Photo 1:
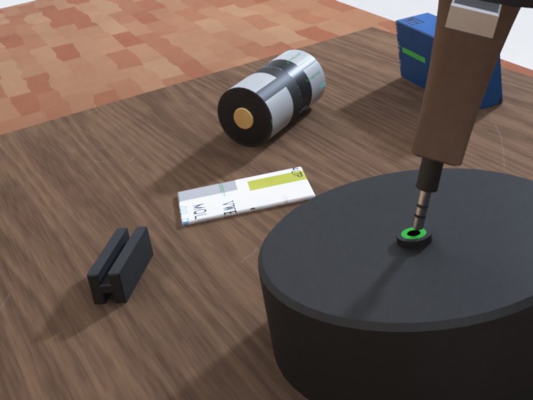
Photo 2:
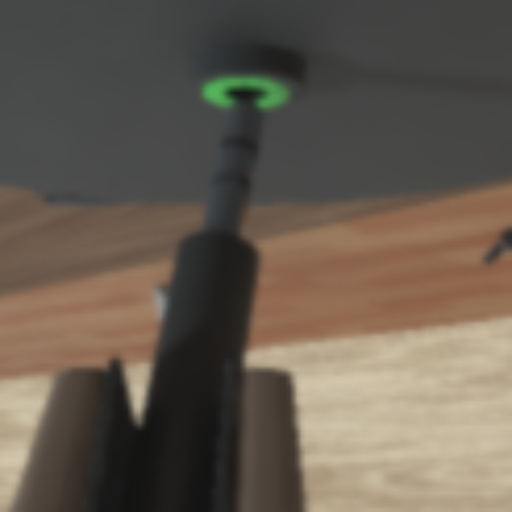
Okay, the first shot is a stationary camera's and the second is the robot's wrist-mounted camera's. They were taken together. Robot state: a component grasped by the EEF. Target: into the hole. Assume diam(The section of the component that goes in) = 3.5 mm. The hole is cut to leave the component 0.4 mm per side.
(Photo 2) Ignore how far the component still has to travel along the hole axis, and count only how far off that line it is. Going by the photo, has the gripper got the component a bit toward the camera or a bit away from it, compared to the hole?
A bit toward the camera, 1.3 mm.
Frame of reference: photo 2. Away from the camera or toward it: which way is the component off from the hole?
toward
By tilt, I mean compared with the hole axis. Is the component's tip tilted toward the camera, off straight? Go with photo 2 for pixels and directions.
No.
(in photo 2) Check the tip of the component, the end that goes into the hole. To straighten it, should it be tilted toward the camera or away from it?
Toward the camera
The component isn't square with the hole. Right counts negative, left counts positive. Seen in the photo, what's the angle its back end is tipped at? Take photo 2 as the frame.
6°
